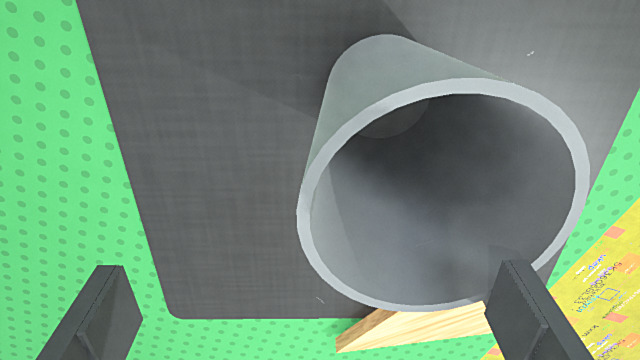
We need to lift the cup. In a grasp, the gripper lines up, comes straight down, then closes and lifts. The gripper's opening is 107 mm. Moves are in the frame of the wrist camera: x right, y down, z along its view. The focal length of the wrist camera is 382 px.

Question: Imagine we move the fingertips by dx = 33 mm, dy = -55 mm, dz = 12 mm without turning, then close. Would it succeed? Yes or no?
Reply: Yes

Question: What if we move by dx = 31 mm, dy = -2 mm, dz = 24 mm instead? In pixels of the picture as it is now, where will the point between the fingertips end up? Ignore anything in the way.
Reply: (401, 265)

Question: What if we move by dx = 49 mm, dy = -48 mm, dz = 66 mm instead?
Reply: (420, 147)

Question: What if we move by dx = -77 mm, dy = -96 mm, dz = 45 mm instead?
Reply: (132, 28)
